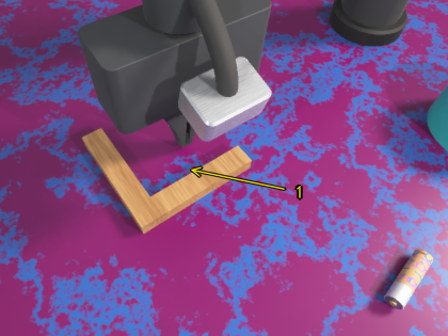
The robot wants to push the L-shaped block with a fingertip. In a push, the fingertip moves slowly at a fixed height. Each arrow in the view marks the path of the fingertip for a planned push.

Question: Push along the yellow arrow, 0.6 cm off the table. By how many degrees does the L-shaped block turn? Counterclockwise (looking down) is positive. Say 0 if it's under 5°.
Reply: 18

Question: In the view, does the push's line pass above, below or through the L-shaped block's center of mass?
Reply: Above it

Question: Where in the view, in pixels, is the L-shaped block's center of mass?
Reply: [158, 179]

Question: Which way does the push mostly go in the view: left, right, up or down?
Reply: left

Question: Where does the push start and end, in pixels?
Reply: From [284, 189] to [192, 170]
